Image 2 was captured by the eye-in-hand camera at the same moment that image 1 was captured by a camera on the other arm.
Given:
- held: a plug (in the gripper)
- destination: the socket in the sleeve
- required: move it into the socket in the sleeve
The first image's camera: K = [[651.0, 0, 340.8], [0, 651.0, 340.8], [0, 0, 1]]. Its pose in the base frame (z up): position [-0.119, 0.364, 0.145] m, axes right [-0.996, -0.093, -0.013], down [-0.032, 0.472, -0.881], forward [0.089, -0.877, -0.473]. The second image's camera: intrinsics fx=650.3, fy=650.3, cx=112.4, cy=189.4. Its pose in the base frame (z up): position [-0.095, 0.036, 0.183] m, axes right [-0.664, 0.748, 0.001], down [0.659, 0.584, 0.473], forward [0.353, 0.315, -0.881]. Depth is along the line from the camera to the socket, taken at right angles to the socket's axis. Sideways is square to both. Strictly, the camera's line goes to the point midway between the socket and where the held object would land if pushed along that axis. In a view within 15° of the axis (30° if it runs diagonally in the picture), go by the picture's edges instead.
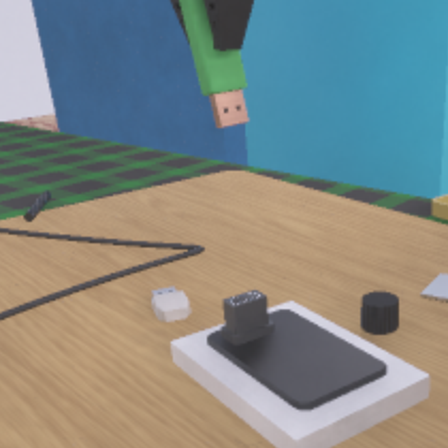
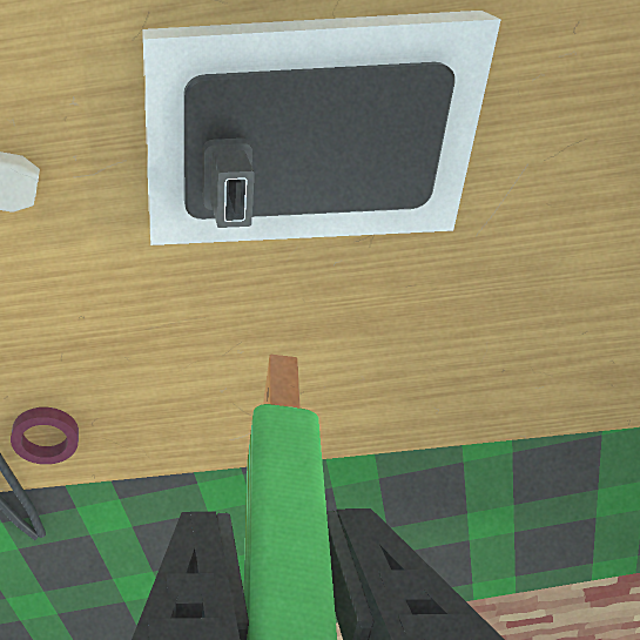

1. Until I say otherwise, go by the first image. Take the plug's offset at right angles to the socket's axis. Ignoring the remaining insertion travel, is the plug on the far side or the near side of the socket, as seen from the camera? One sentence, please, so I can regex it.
It is on the far side.

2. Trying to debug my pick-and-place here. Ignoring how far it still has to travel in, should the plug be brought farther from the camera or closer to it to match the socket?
Closer

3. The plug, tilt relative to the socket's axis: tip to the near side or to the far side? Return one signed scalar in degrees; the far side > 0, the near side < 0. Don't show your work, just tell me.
-8

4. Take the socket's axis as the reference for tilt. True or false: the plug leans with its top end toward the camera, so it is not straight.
False

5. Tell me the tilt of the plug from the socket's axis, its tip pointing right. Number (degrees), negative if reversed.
8
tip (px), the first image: (233, 125)
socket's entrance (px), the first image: (244, 297)
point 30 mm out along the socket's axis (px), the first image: (238, 230)
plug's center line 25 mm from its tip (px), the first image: (216, 54)
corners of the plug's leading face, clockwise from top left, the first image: (216, 128), (243, 122), (249, 121), (221, 127)
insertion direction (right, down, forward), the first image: [0.01, 0.88, 0.47]
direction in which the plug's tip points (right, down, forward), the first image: [0.18, 0.92, 0.36]
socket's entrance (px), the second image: (235, 200)
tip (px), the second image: (279, 379)
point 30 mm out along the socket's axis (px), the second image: (257, 264)
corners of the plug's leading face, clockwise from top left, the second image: (269, 352), (297, 356), (289, 405), (263, 401)
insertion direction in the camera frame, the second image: [0.00, -0.47, 0.88]
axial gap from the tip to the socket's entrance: 69.7 mm
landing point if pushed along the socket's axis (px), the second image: (220, 187)
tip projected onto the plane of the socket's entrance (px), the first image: (247, 292)
